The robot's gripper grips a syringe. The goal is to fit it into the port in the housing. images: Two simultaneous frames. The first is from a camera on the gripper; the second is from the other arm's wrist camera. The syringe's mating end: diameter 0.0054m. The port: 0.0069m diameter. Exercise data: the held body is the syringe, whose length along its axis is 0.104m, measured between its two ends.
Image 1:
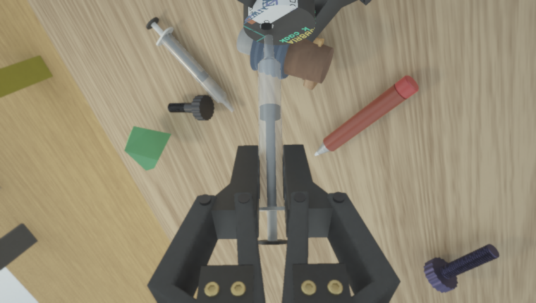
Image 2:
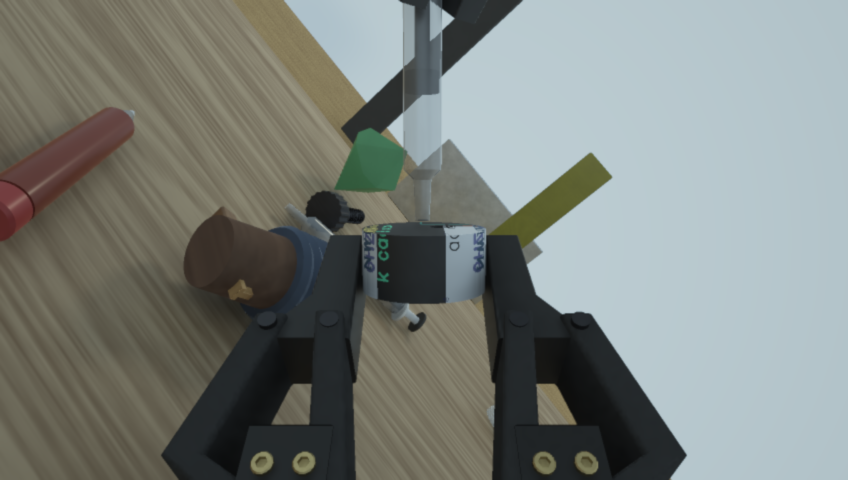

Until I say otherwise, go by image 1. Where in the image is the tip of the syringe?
(268, 36)
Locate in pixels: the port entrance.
(266, 26)
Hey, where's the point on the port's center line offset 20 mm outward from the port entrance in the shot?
(267, 63)
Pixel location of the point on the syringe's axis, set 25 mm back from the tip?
(269, 82)
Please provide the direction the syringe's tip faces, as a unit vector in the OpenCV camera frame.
[-0.02, -0.98, 0.19]
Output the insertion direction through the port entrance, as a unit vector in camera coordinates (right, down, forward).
[-0.02, -0.98, 0.19]
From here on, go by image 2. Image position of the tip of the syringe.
(422, 220)
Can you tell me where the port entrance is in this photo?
(441, 226)
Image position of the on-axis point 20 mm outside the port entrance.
(442, 159)
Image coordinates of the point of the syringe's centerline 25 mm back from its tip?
(422, 137)
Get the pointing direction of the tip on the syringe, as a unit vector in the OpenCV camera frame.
[0.00, 0.99, 0.14]
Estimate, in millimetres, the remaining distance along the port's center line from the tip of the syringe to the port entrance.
2 mm
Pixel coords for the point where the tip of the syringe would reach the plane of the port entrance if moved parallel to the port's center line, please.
(422, 225)
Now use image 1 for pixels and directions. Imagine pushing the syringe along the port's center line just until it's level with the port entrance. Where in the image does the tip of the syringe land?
(268, 34)
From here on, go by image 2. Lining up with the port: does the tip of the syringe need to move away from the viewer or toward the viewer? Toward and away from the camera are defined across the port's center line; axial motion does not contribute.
Toward
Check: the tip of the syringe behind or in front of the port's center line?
Behind
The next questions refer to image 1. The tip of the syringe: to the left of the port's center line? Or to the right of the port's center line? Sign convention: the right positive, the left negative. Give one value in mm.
1
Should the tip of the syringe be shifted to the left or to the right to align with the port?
Left
